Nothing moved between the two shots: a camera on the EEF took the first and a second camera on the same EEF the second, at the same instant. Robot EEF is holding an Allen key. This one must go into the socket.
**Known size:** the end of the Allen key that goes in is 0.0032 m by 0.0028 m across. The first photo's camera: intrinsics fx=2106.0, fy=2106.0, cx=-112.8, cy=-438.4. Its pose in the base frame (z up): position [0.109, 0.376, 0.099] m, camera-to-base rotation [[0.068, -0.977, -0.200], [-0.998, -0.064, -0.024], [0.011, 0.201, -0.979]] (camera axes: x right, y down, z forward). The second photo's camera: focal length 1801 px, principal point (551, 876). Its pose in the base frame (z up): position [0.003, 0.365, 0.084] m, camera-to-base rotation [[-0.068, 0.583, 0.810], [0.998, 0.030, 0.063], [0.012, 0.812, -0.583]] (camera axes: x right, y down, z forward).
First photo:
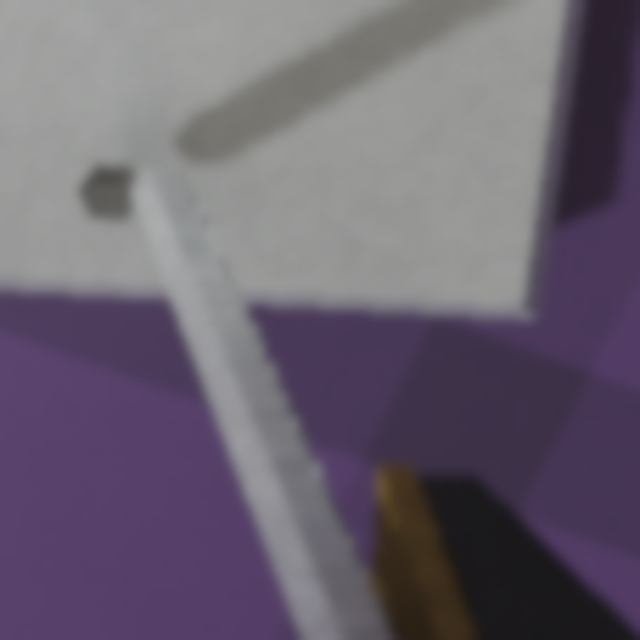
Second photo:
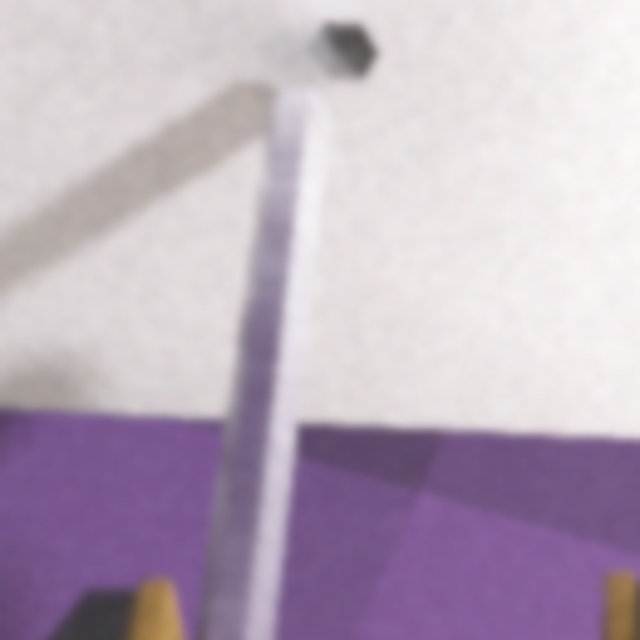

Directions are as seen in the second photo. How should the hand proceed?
Tilt the Allen key's rear end 6° to the near side, pivoting on its leading end. Turn it 4° clockwise, as seen from its rear end. Shift the Allen key 2 mm right and 2 mm to the near side. Then slide it straight in.
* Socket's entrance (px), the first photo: (111, 192)
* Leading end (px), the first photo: (161, 190)
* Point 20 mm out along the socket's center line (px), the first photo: (163, 416)
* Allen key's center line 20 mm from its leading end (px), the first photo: (238, 374)
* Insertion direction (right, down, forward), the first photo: [-0.01, -0.20, 0.98]
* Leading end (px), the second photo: (300, 110)
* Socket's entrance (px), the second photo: (344, 51)
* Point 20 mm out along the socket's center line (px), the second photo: (319, 295)
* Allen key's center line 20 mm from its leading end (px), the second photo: (263, 399)
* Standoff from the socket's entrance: 3 mm
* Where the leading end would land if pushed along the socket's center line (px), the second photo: (303, 80)
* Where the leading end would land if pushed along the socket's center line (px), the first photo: (154, 165)
